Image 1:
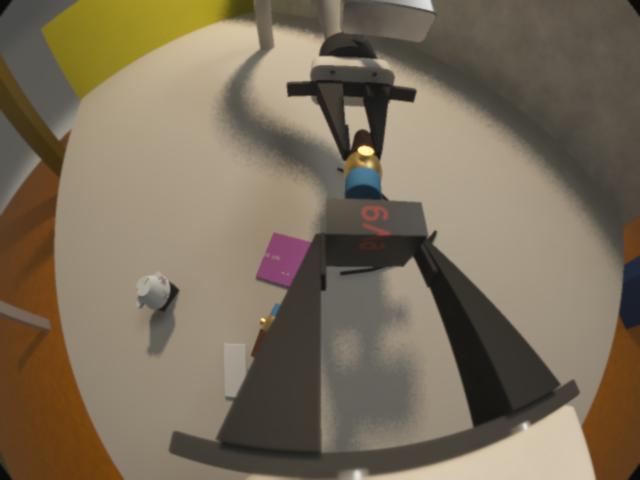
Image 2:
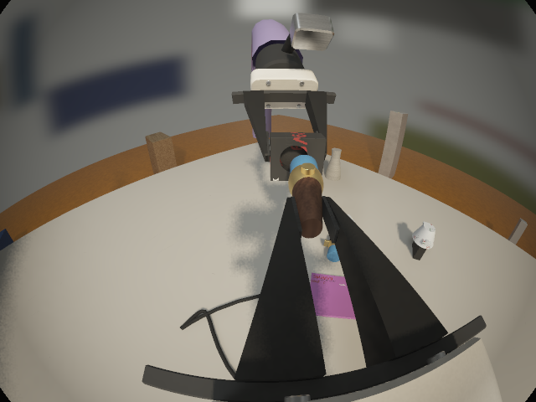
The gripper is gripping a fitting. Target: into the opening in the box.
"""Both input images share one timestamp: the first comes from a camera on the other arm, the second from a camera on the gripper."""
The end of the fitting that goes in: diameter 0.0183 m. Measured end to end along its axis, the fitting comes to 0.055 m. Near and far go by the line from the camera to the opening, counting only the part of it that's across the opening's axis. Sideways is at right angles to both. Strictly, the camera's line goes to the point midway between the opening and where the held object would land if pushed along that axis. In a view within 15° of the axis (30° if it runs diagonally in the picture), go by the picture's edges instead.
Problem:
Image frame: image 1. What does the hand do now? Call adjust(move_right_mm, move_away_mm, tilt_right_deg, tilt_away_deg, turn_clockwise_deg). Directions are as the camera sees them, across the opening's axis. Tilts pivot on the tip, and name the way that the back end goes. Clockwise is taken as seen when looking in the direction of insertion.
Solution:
adjust(4.6, 1.2, -3, -9, 0)
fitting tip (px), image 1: [363, 197]
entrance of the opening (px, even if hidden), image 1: [375, 220]
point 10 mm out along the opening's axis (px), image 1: [373, 202]
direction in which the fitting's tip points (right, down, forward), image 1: [-0.12, 0.82, -0.56]
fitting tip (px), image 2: [303, 166]
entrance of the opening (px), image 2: [294, 159]
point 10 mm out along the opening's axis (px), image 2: [296, 164]
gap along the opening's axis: 12.6 mm
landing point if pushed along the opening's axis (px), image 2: [300, 159]
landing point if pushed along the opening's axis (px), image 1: [365, 220]
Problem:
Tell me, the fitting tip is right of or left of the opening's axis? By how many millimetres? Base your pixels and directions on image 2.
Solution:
right, 4.4 mm
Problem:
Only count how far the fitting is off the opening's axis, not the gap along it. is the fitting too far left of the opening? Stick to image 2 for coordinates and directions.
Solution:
no
